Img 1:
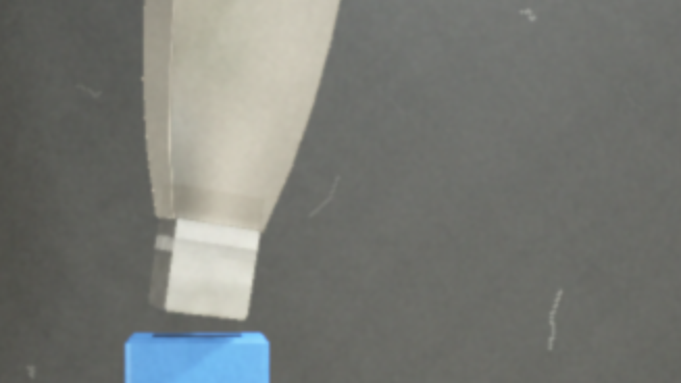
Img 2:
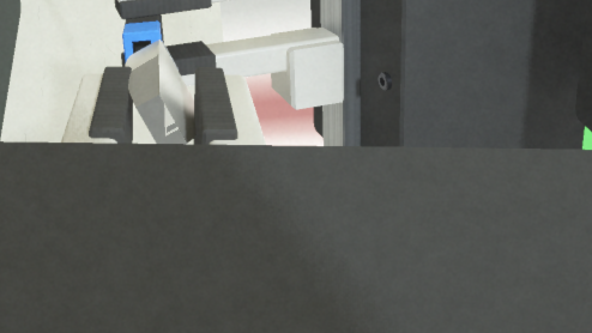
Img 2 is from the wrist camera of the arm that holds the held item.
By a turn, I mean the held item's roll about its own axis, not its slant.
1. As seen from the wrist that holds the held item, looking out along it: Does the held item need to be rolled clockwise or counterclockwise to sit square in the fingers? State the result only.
clockwise

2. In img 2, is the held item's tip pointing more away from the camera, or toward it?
away

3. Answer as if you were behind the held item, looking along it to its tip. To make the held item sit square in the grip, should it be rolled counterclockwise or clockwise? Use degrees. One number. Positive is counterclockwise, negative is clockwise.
-30

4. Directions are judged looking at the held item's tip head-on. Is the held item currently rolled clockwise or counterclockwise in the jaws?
clockwise

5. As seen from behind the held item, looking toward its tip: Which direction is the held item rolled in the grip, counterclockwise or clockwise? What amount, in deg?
counterclockwise, 30 deg
